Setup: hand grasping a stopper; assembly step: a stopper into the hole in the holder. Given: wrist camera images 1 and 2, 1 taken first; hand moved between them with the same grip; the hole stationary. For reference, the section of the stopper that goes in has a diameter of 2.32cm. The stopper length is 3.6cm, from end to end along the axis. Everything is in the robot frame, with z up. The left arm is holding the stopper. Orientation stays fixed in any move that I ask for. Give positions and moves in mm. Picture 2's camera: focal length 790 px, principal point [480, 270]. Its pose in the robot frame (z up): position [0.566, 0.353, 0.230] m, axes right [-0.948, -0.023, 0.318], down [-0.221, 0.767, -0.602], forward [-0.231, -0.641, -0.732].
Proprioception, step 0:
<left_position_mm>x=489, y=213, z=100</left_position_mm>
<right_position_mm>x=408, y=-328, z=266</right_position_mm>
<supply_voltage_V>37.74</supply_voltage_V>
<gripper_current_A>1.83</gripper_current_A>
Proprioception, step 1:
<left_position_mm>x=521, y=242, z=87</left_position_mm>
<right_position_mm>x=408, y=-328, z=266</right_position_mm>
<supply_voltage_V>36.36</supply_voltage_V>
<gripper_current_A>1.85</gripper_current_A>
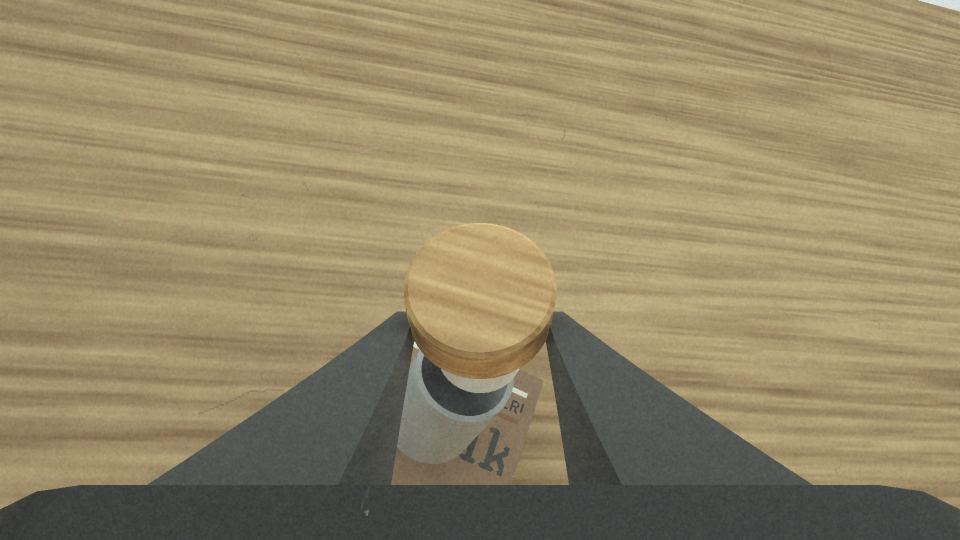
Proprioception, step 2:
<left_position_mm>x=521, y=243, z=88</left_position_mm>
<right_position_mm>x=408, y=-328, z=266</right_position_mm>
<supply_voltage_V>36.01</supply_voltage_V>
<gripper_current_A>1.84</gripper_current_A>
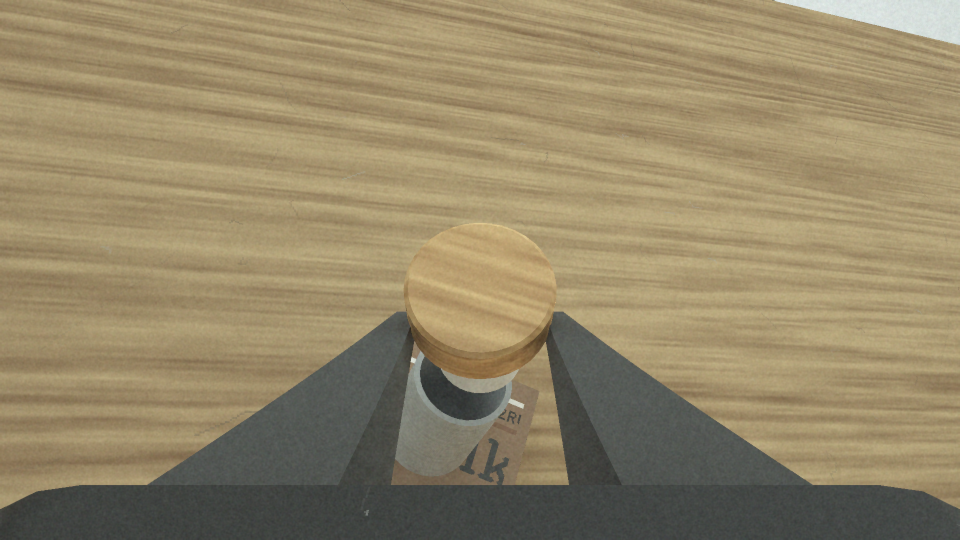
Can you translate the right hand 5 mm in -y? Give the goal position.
x=408, y=-333, z=266
